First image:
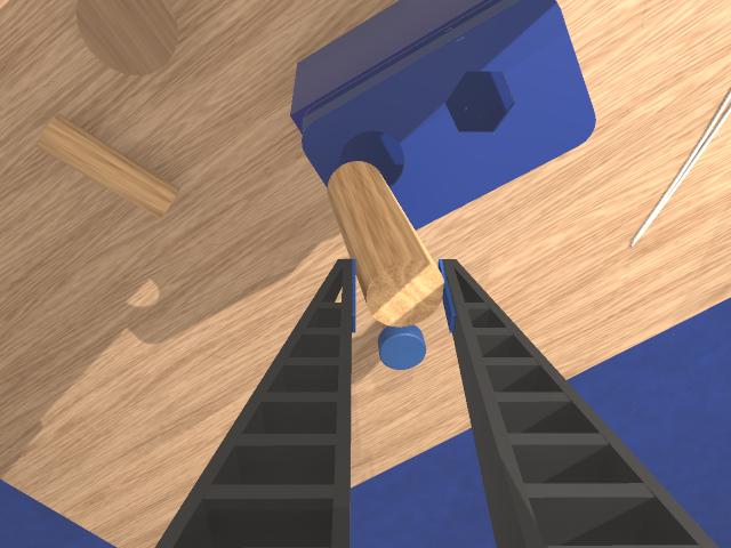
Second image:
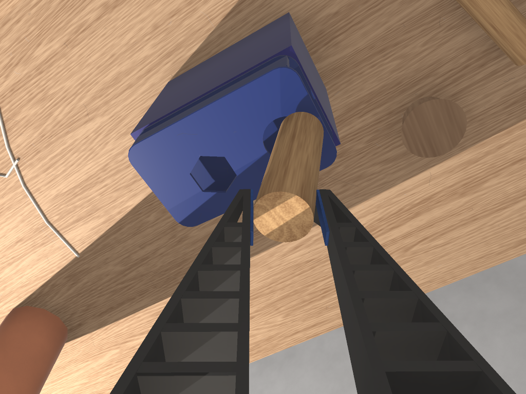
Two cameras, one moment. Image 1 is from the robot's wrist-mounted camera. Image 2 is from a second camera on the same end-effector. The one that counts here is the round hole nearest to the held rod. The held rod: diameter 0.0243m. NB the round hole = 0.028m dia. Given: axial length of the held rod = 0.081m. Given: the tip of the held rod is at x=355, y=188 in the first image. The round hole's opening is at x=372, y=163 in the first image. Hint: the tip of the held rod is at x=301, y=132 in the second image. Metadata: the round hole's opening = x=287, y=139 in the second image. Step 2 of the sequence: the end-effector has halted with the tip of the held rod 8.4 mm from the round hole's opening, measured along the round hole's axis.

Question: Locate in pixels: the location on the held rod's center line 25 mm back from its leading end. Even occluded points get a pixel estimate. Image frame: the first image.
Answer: x=367, y=214
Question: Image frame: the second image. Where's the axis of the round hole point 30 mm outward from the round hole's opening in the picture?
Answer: x=287, y=163
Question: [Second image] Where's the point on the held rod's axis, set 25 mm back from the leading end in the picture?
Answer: x=296, y=153
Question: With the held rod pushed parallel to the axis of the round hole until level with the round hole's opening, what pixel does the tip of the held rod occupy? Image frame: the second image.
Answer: x=300, y=126
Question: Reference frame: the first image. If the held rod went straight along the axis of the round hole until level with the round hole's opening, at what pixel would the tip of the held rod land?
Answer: x=354, y=180
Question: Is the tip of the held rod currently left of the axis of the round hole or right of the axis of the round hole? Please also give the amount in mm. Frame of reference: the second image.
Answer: right, 8.2 mm
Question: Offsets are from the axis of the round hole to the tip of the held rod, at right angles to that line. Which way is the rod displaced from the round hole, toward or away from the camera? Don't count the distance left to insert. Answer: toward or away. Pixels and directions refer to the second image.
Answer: toward
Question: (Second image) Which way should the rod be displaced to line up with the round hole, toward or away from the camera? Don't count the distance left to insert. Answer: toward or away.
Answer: away
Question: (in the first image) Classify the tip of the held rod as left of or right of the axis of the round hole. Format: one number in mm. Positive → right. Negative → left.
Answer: -8.7
